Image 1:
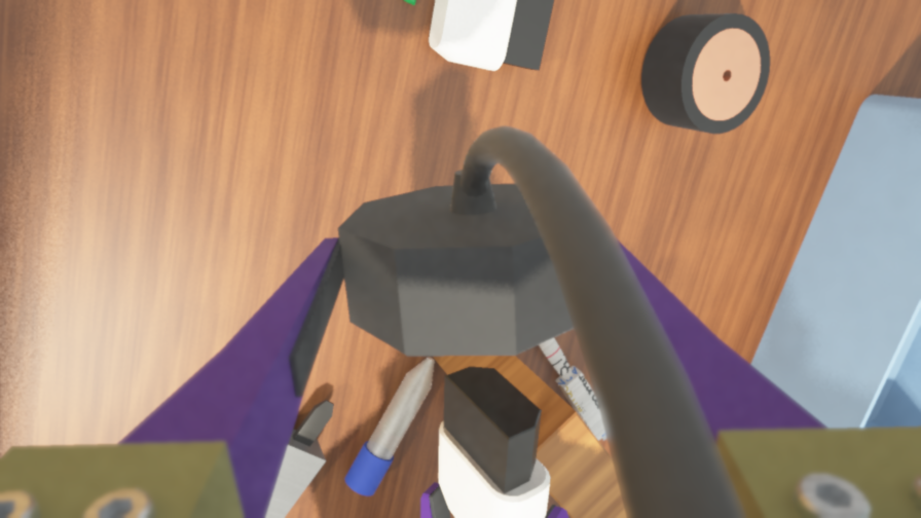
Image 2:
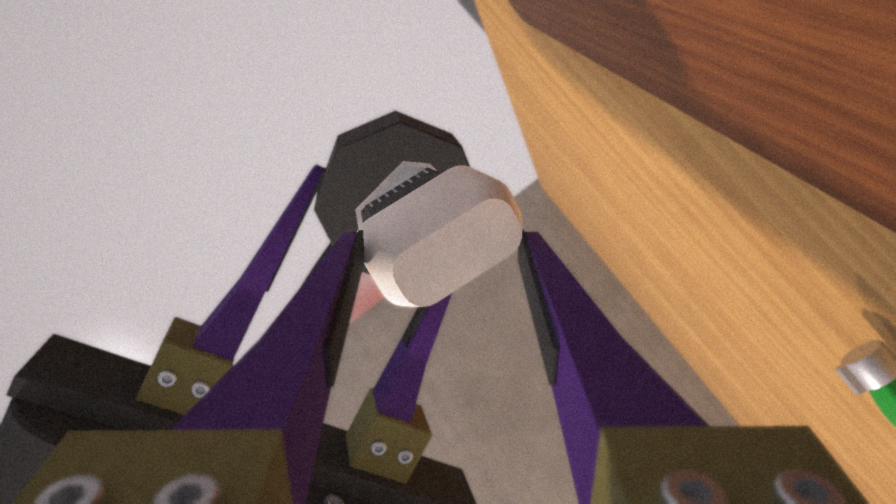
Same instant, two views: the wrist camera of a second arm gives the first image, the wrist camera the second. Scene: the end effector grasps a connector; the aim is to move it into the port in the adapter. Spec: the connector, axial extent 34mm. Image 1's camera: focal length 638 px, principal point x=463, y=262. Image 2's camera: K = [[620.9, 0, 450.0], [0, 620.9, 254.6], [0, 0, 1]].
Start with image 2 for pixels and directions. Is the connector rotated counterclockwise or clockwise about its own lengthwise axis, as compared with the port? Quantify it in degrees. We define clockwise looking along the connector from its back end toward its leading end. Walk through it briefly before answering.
Across its leading end, its midline runs from x=363, y=234 to x=451, y=179
Matched to the port, that would run from x=373, y=245 to x=442, y=168
So it's rolled about 17° clockwise
So: 17° clockwise
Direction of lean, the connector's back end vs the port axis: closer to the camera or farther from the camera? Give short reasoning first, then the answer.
Leading end at x=408, y=206
30 mm back along its center line: x=451, y=246
If it were straight, that would be at x=423, y=263
The difference has a component of 8.3 px closer to the camera
At about 5.92 px/mm, that's 8.3 / 5.92 = 1.4 mm
Its back end leans asin(1.4 / 30) = 3° that way, so its leading end points farther from the camera
So: Closer
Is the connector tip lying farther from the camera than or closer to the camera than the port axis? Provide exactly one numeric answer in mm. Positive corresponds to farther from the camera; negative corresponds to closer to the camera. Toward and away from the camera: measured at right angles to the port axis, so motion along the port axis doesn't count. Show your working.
Image 2: leading end at x=408, y=206, port at x=398, y=203
Image 1: leading end at x=496, y=396, port at x=478, y=302
Let g be the gap along the axis, d the offset away from image 2's camera, and s the offset to the right in image 2
s ≈ 1.8 mm
In image 2 it looks 1.0 mm out along the axis: 0.3 g + 0.95 d - 0.02 s = 1.0
In image 1 it looks 17.6 mm out along the axis: 0.92 g + 0.29 d - 0.26 s = 17.6
Solving: g = 21.4 mm, d = -5.7 mm
So: -5.7
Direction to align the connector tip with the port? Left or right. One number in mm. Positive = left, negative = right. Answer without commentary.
1.8
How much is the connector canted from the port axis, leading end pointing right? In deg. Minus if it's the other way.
-9
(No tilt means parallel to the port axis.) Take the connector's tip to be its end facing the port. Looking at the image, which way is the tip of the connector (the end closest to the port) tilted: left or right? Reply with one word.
left
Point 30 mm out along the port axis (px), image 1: x=487, y=453
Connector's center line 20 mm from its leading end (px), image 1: x=490, y=475
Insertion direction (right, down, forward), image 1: [-0.06, -0.94, -0.33]
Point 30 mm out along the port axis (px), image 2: x=409, y=249
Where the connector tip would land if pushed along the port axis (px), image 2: x=400, y=179
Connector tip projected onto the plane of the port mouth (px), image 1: x=491, y=289
